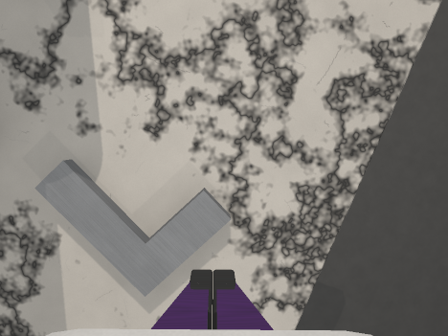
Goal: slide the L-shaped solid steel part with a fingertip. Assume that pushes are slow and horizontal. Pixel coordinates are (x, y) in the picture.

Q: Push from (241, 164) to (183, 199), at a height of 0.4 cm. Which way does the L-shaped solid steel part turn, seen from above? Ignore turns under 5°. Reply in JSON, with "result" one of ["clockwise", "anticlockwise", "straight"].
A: {"result": "straight"}
